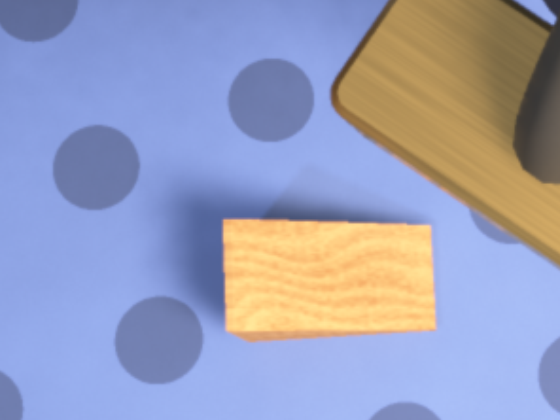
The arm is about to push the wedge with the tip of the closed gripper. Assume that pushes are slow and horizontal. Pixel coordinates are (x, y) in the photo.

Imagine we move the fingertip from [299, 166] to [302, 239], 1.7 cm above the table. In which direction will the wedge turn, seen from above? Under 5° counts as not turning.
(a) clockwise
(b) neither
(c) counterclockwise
b
